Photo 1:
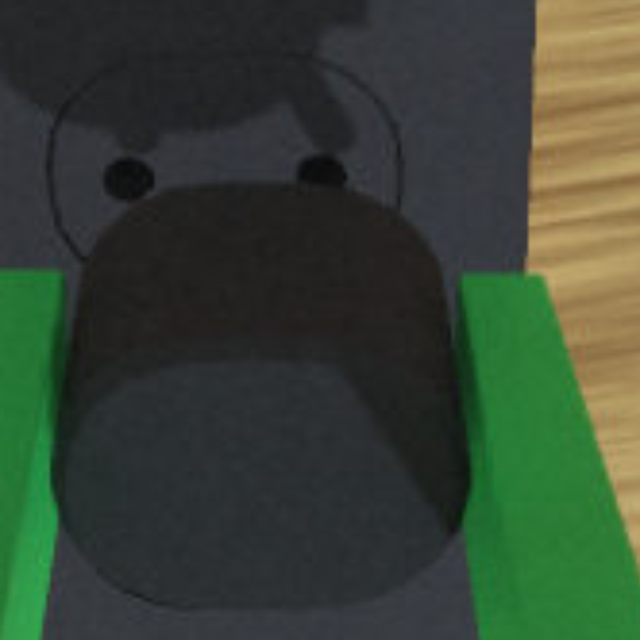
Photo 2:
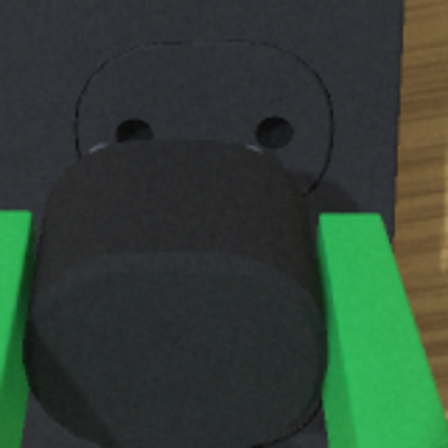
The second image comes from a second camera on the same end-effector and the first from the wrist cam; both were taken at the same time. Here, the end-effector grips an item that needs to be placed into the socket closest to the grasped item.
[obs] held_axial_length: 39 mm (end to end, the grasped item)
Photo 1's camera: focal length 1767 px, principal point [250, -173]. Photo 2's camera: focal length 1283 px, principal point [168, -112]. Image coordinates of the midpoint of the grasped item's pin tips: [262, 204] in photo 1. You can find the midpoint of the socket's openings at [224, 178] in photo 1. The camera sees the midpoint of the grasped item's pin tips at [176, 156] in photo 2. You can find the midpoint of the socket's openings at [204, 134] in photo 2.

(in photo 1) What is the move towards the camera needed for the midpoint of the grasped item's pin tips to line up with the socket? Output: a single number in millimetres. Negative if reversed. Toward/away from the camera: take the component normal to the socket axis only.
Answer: 0

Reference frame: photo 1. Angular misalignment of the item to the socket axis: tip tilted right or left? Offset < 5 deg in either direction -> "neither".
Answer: neither

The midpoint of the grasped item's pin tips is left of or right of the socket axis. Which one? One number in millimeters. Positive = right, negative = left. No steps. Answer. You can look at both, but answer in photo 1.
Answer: 4

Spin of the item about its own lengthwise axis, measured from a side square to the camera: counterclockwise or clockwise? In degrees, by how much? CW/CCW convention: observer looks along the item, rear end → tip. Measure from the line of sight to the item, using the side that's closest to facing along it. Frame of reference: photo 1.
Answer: 0 deg
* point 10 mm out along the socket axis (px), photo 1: [221, 236]
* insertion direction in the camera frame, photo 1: [0.01, -0.36, 0.93]
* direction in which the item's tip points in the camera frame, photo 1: [0.01, -0.36, 0.93]
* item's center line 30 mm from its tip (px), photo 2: [175, 307]
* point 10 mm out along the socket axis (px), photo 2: [205, 176]
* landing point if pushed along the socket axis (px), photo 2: [176, 136]
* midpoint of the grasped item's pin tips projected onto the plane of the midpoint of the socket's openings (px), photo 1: [262, 176]
